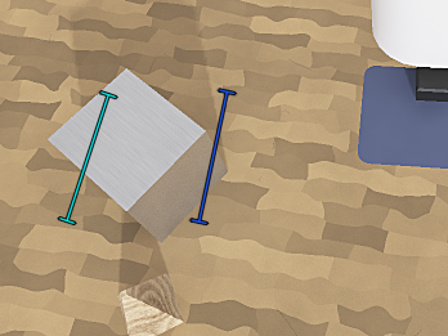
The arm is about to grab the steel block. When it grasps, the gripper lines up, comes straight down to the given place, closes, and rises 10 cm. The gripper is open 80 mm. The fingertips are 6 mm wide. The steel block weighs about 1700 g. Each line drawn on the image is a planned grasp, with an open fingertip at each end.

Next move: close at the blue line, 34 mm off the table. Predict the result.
It slips out of the fingers as they lift.
